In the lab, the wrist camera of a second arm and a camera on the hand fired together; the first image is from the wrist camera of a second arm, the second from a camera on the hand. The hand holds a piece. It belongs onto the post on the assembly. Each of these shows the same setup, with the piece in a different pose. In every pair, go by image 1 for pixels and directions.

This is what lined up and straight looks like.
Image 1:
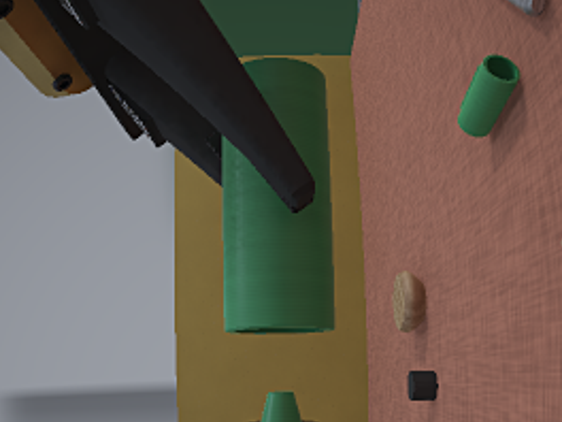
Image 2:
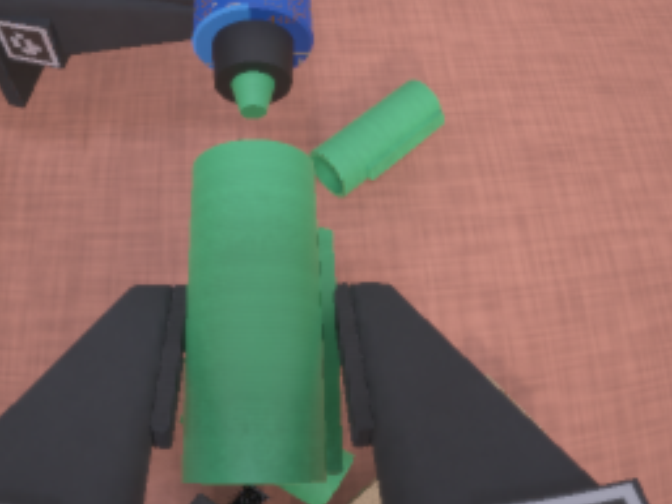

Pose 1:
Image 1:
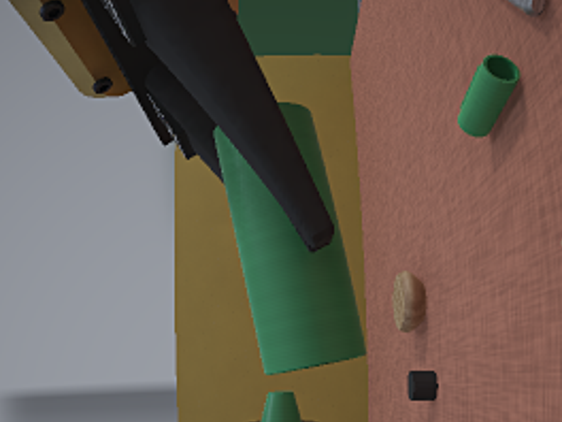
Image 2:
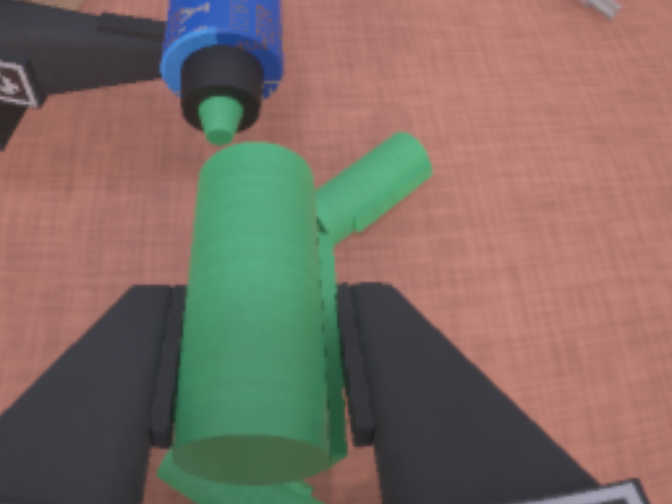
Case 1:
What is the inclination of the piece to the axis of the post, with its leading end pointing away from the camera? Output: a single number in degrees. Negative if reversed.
1
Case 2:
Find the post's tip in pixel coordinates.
(280,392)
